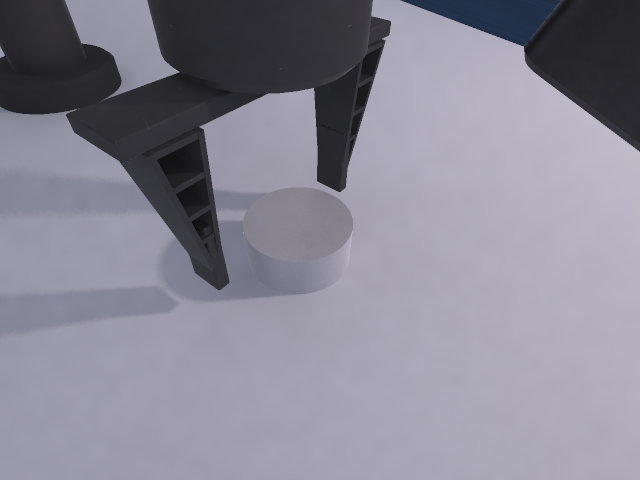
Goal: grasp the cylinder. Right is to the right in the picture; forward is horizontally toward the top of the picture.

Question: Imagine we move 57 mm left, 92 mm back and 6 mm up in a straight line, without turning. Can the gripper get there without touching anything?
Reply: No.
